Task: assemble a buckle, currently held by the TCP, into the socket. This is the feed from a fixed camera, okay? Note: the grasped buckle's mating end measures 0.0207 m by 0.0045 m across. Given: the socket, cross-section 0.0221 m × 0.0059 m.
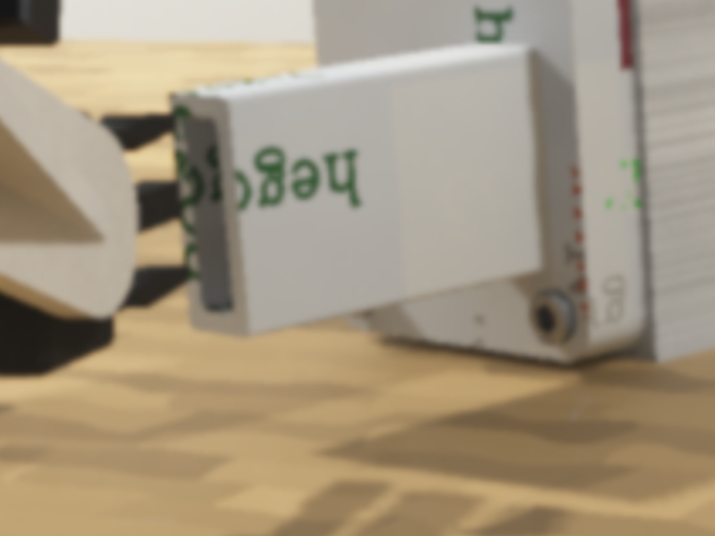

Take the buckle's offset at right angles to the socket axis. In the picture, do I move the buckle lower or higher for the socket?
Move it lower in the picture.
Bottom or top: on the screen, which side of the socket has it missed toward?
top
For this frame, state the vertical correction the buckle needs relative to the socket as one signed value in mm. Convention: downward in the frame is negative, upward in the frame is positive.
-2.8 mm
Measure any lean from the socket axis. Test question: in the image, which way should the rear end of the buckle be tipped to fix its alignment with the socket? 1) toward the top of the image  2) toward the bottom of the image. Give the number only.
1
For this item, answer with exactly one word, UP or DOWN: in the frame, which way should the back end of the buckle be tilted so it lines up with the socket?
UP
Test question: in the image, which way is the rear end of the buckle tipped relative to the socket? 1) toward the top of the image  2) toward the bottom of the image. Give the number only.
2
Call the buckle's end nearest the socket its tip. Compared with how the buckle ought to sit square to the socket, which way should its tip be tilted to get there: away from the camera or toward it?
Toward it
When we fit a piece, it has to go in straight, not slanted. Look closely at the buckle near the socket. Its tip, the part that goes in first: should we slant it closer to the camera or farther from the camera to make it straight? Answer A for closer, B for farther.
A
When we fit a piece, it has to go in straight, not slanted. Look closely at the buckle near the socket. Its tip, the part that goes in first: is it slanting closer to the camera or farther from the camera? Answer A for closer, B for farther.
B
